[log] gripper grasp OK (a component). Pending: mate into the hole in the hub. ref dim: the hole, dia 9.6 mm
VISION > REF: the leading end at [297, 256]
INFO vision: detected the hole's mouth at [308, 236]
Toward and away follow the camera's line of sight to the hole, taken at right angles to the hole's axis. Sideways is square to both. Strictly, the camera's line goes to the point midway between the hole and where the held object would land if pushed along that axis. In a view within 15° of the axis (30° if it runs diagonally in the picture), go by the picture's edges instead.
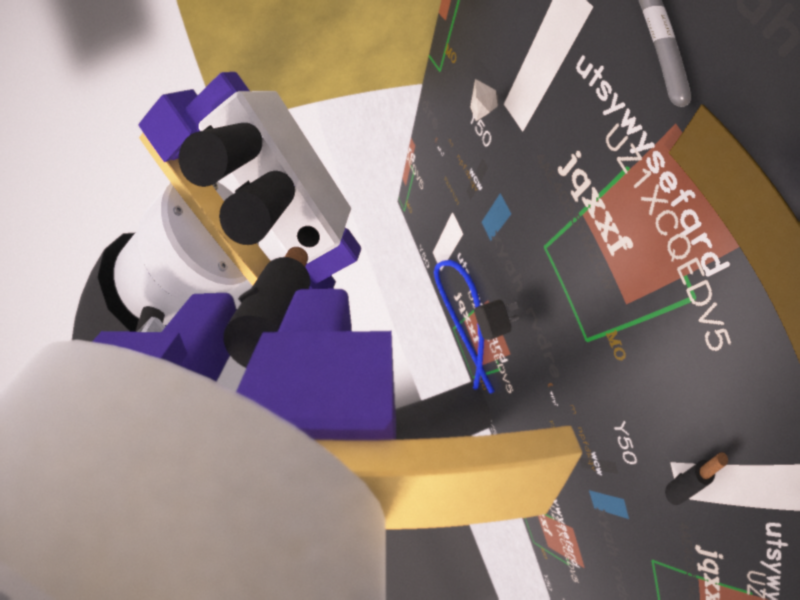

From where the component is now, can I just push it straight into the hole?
Yes. It's lined up and straight, so slide it straight in.
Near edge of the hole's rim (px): [313, 227]
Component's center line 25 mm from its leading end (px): [281, 290]
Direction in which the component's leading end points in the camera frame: [-0.05, -0.51, 0.86]
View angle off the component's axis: 26.9 degrees
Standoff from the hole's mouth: 18.5 mm
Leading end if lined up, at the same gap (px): [297, 255]
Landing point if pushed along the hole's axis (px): [307, 237]
